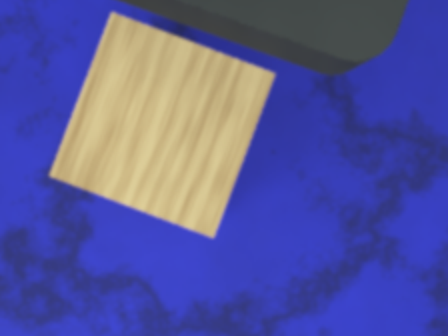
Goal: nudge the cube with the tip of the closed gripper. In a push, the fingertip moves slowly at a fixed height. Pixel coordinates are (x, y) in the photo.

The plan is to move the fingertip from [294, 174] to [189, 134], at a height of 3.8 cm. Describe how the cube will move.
It slides along with almost no turn.
